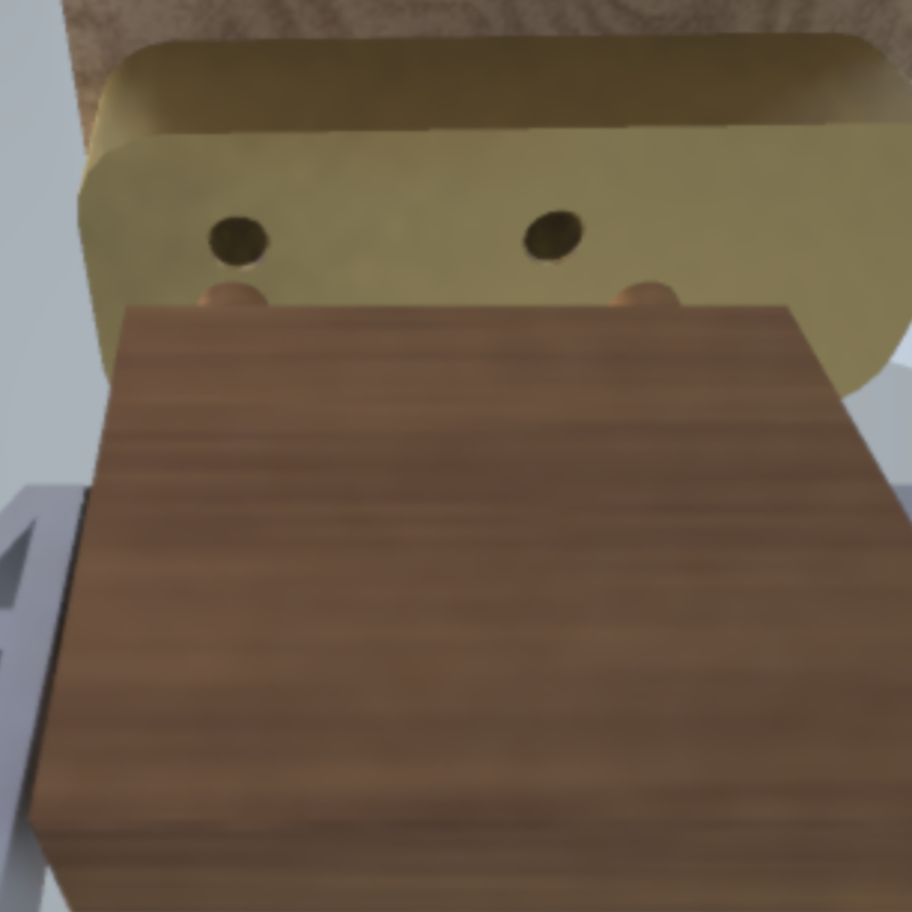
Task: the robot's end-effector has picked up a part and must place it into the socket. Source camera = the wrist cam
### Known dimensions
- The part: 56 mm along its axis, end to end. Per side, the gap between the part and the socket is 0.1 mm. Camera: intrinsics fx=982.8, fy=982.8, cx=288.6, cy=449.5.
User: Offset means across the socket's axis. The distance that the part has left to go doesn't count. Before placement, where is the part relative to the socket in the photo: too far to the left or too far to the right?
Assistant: It's too far to the right.

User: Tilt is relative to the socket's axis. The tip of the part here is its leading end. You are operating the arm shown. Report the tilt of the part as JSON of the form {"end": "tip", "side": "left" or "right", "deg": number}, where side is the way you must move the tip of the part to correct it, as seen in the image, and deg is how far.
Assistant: {"end": "tip", "side": "left", "deg": 2}

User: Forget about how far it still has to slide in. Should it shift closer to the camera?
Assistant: No

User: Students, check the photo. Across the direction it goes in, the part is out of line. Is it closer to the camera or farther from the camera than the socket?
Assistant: Closer
